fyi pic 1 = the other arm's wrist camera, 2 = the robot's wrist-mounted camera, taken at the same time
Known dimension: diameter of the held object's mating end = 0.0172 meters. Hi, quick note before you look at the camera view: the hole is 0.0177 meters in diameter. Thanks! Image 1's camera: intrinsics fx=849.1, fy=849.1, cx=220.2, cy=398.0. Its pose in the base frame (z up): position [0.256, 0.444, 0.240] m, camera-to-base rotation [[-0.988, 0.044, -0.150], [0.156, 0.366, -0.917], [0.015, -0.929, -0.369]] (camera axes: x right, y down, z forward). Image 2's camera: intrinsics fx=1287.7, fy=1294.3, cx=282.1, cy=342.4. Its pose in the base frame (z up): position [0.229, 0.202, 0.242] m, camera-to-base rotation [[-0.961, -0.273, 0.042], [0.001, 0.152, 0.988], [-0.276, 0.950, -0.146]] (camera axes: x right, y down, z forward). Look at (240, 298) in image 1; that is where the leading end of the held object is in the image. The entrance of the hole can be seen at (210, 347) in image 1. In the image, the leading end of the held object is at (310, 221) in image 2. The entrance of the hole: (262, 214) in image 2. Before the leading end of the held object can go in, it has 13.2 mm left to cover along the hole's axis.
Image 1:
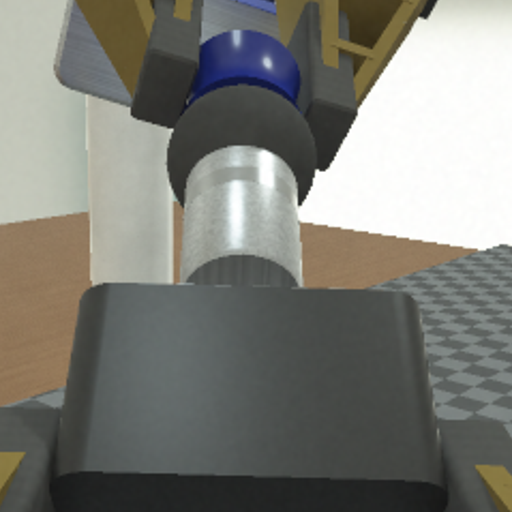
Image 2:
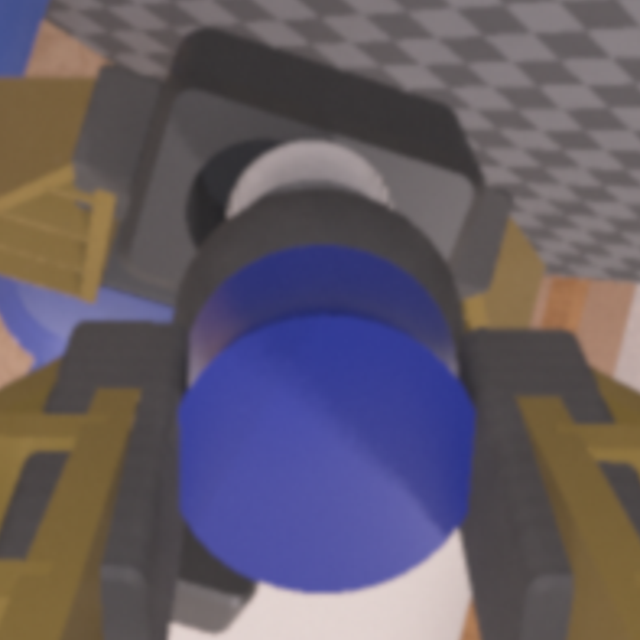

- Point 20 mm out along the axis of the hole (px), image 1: (214, 235)
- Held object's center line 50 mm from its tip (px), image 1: (241, 93)
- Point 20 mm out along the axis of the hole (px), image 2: (258, 280)
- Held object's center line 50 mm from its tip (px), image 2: (324, 446)
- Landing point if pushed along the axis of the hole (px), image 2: (309, 182)
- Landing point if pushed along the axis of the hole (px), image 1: (240, 374)
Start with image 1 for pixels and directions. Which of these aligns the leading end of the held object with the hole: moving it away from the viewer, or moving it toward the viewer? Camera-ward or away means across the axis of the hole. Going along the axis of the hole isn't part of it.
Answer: Toward
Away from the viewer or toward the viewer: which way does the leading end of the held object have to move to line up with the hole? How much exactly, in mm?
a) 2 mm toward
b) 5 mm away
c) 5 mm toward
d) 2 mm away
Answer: c
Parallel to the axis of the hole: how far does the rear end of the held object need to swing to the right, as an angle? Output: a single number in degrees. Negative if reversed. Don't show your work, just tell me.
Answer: 0
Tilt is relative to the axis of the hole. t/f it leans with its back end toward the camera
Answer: false
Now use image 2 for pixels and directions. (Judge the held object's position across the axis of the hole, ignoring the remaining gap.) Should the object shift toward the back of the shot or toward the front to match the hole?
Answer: Toward the back
